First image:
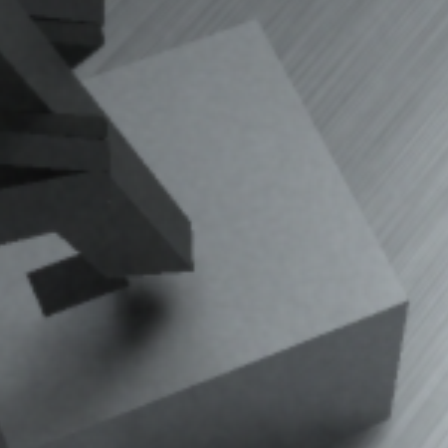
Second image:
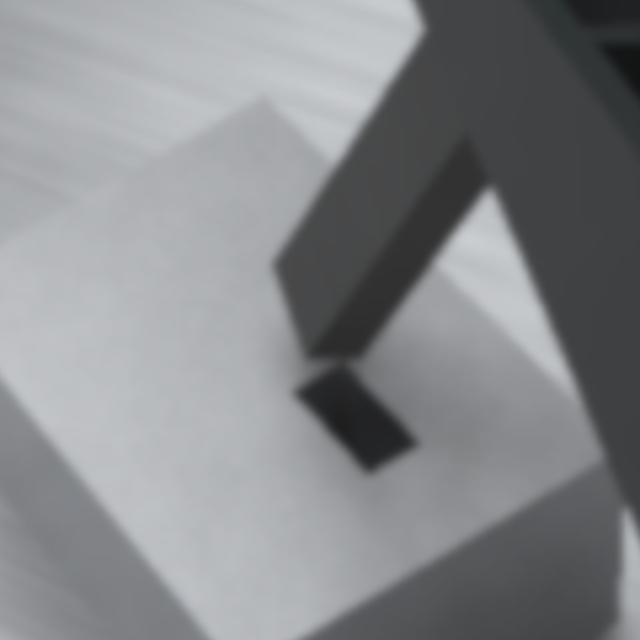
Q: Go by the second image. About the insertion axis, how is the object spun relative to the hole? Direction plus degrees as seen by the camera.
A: CW 22°
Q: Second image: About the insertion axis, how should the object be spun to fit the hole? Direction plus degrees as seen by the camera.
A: CCW 22°
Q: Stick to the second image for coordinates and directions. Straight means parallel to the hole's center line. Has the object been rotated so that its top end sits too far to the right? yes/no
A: yes
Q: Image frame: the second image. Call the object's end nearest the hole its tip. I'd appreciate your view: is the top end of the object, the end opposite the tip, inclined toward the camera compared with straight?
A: Yes
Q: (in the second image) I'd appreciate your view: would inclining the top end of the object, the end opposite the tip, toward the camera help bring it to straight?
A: No
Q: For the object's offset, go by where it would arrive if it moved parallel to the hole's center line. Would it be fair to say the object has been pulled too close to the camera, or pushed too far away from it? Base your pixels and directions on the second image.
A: pushed
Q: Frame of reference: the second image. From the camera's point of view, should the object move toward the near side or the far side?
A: Toward the near side.
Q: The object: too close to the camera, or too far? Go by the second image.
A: Too far
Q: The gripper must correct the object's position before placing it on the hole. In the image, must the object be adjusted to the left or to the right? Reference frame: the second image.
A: To the right
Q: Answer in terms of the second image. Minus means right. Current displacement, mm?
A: 1.9 mm
